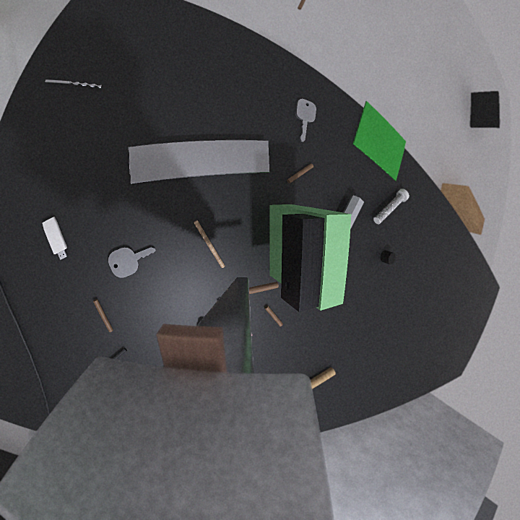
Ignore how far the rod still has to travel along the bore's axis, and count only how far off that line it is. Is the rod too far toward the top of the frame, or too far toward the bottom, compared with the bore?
Too far toward the top
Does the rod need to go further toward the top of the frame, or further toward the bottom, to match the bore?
Further toward the bottom
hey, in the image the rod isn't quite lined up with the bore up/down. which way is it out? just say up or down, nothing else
up
